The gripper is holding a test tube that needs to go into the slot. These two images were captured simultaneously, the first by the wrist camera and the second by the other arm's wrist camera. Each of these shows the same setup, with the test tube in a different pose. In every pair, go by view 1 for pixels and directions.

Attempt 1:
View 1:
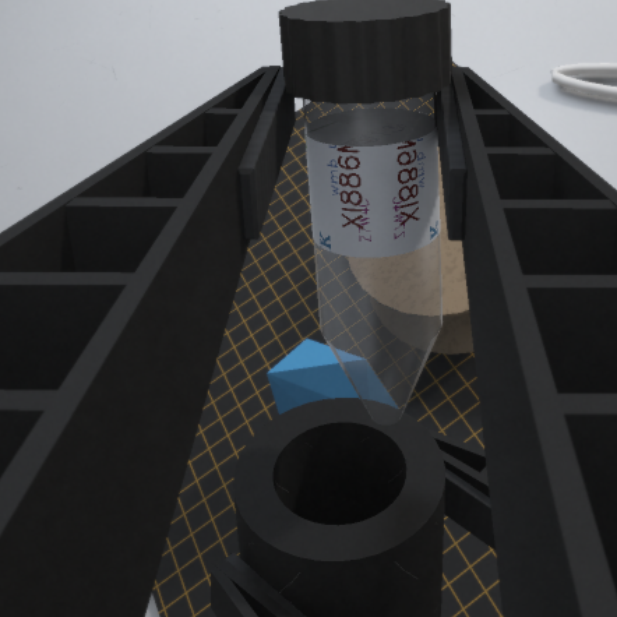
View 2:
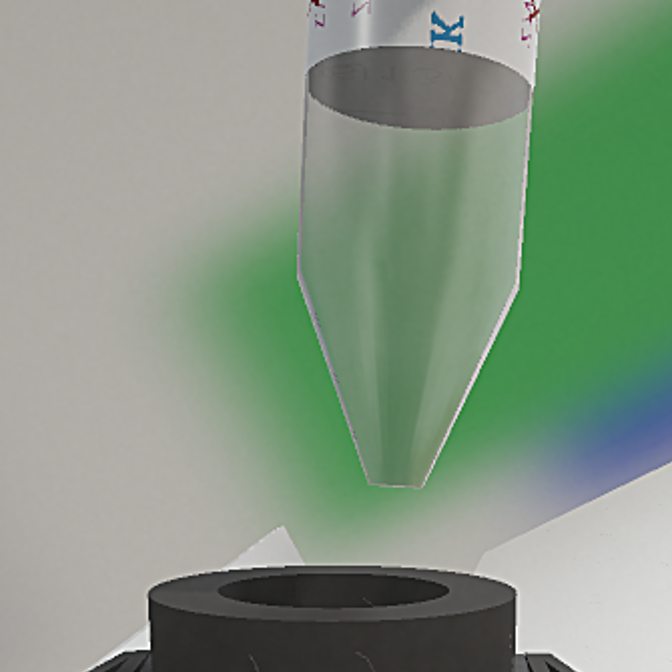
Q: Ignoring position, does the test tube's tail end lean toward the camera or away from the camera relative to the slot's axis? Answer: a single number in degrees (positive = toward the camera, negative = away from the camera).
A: -6.0

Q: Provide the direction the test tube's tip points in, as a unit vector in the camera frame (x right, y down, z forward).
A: [0.04, 0.96, 0.28]

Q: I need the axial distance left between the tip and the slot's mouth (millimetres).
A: 10.3 mm

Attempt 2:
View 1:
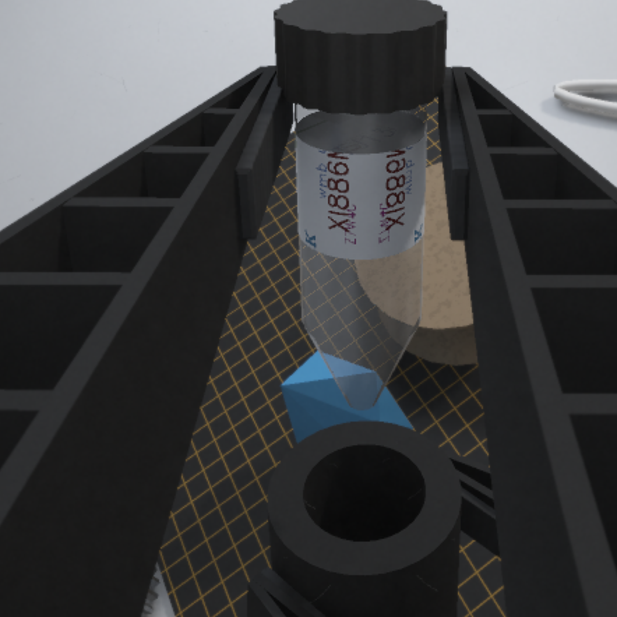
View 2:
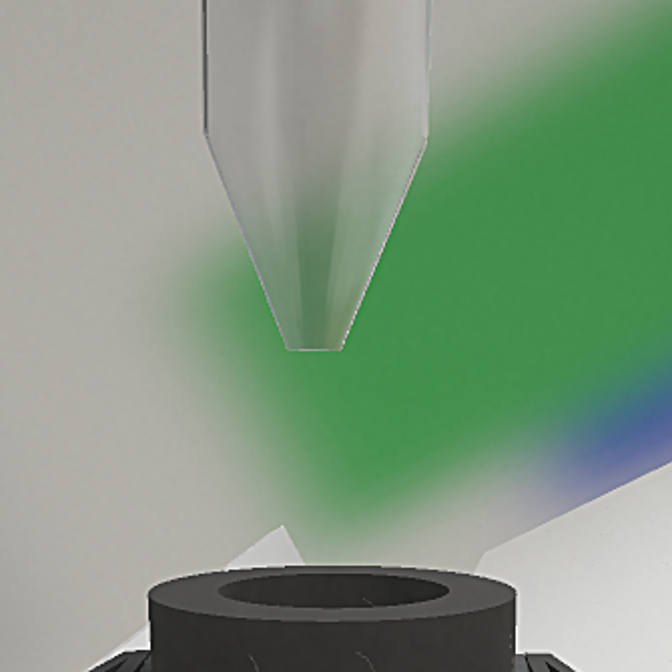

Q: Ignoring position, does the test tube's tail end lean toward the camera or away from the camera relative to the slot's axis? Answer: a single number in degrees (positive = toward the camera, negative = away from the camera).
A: -0.9

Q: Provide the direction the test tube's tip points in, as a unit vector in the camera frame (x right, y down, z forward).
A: [-0.01, 0.93, 0.36]

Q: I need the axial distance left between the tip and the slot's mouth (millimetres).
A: 22.3 mm

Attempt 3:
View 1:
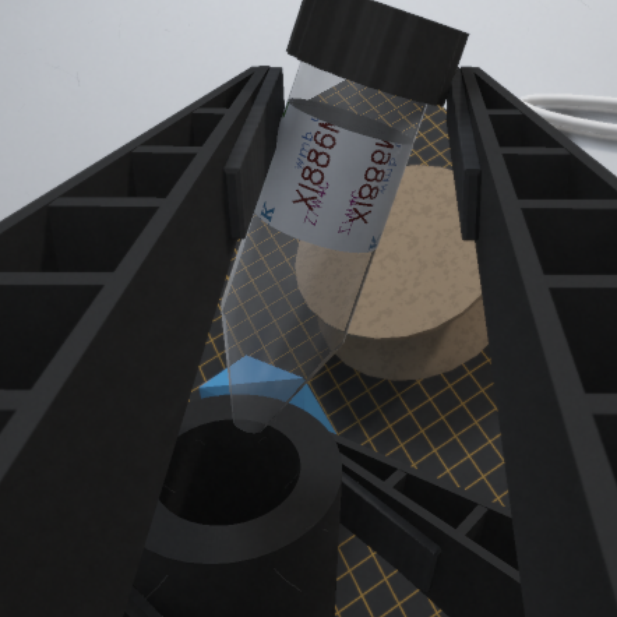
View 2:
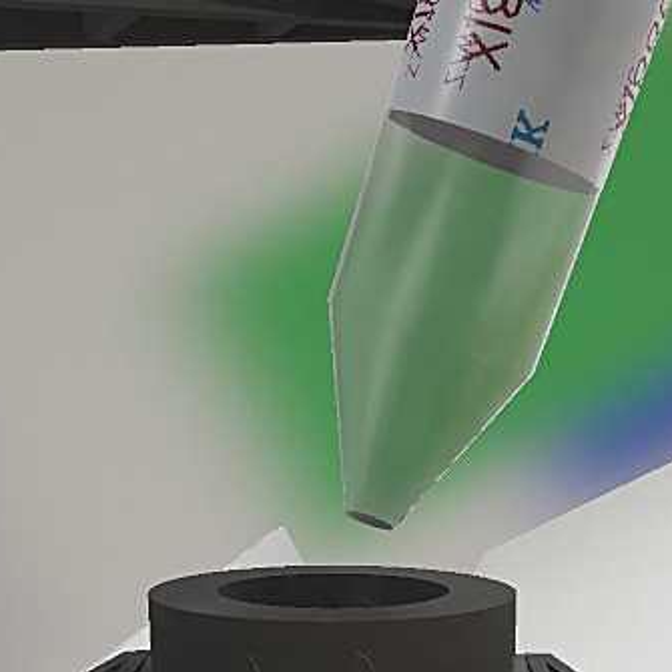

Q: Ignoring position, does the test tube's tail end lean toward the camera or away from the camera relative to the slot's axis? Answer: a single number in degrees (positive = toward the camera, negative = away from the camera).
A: -8.9

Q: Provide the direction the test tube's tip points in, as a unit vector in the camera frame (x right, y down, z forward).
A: [-0.32, 0.94, 0.12]

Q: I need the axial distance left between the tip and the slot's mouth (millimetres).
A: 6.8 mm

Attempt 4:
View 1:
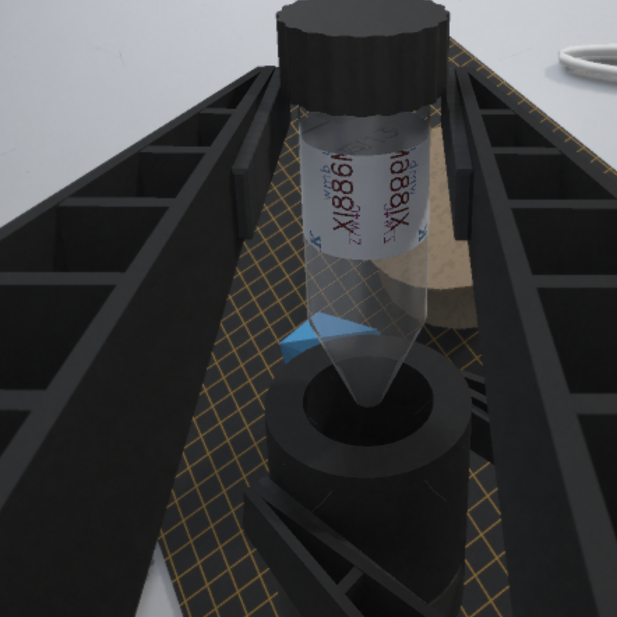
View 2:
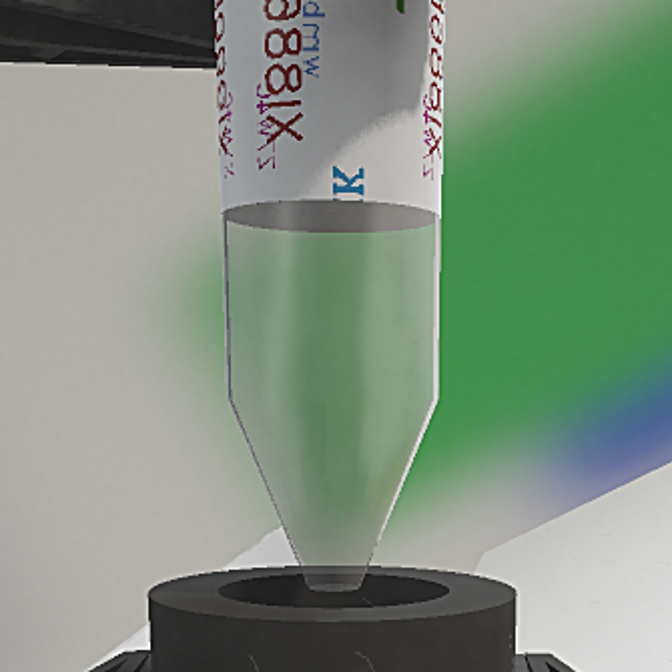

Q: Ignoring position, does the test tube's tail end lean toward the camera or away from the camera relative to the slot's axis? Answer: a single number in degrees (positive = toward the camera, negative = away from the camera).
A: 0.0

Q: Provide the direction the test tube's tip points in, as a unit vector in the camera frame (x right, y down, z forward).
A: [0.00, 0.93, 0.37]

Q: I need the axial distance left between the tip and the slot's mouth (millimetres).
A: 0.2 mm
